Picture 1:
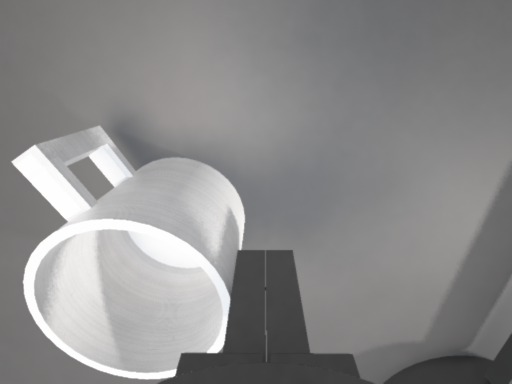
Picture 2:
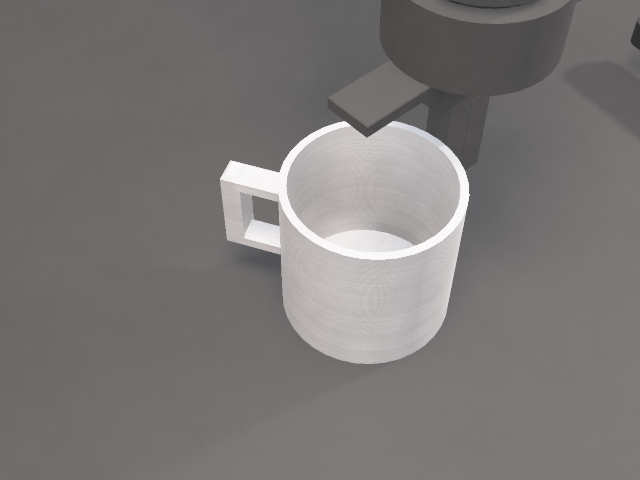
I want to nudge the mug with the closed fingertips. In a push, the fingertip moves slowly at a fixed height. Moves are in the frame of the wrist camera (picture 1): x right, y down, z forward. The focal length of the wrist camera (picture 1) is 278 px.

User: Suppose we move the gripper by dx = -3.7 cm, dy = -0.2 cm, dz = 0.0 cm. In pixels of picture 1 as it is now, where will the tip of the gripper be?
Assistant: (186, 254)

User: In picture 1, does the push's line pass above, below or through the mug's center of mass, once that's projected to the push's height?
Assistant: Through it

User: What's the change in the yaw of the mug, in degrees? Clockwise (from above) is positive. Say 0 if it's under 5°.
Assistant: 0

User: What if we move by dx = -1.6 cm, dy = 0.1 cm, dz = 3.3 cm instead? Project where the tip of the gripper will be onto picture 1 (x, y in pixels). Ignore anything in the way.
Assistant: (236, 247)

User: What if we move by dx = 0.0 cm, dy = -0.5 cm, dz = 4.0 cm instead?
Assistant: (262, 235)
